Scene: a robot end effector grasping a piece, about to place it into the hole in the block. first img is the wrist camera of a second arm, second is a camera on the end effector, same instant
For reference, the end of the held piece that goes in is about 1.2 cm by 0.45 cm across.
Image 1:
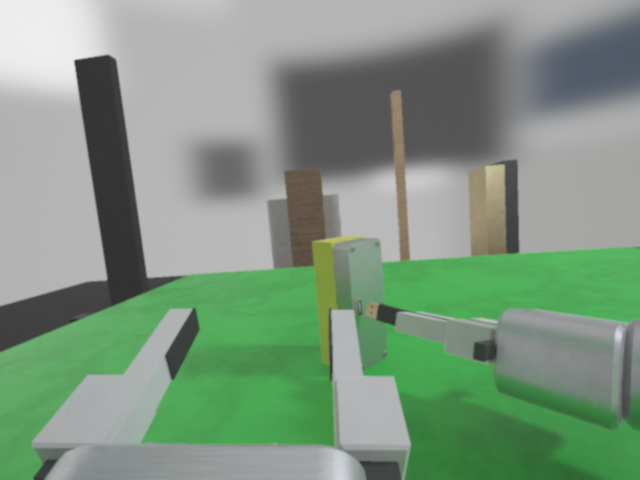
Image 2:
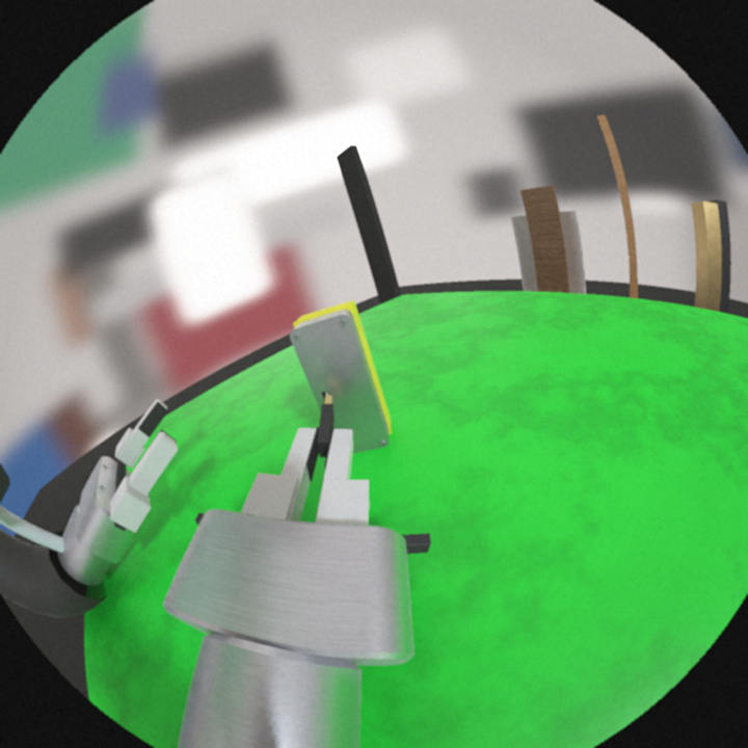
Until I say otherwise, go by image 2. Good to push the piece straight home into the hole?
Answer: No. Tilt the piece's back end 6° to the left and 2° toward the viewer, pivoting on its tip. Turn it 16° anticlockwise, as seen from its back end. Move the piece 0.2 cm to the left and 0.2 cm away from the viewer. Then slide it straight in.
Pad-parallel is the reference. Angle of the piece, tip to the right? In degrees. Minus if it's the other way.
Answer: -5
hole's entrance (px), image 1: (359,308)
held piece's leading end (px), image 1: (367,308)
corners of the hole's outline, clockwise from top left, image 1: (357,302), (361,300), (362,314), (358,315)
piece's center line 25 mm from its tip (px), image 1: (392,315)
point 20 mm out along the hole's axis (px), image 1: (378,312)
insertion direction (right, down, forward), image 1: [-0.68, -0.02, 0.73]
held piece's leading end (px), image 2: (329,401)
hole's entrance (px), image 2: (327,398)
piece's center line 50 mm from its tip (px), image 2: (324,448)
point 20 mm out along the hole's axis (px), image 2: (322,412)
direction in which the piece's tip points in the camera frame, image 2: [-0.08, -0.49, 0.87]
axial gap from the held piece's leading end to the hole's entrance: 0.7 cm
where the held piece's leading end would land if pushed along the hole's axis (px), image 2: (330,397)
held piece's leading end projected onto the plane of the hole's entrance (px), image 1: (361,307)
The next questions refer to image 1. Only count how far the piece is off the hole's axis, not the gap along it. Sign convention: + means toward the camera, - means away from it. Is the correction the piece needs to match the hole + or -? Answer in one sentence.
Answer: The correction is +.
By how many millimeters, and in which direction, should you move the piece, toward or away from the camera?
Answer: 3 mm toward the camera
